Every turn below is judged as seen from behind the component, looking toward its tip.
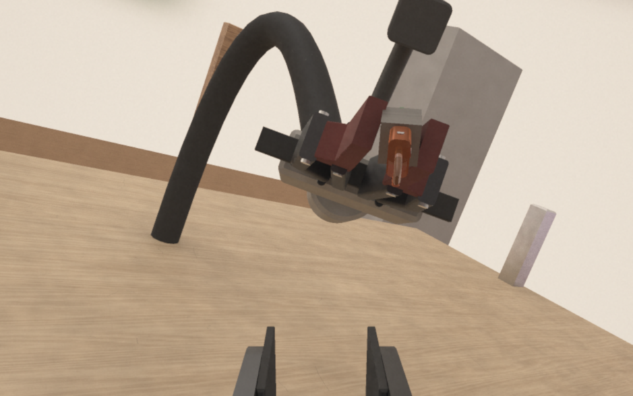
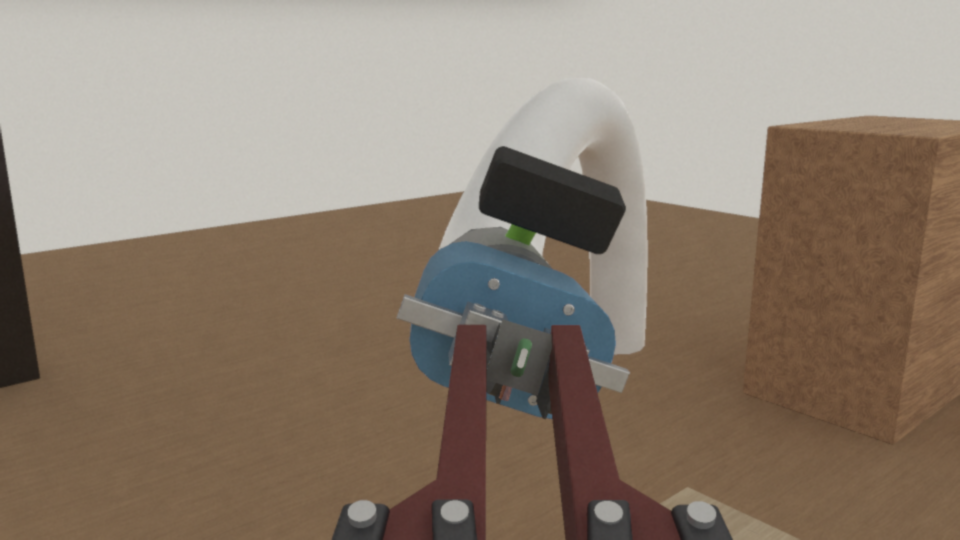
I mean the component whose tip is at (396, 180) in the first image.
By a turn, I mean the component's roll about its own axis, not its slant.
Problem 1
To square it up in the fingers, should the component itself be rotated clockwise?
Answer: no

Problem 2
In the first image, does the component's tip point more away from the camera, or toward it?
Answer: toward
